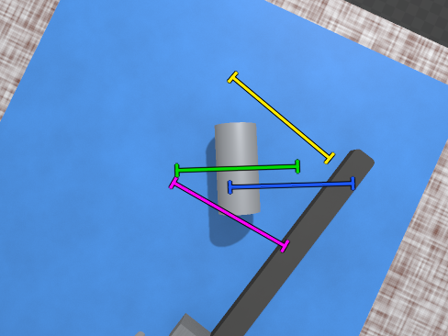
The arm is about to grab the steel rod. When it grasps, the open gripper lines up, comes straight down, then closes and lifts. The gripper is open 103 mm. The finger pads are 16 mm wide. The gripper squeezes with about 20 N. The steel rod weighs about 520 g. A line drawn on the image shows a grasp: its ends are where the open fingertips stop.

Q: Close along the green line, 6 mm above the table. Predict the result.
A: It's held firmly, and lifts cleanly.
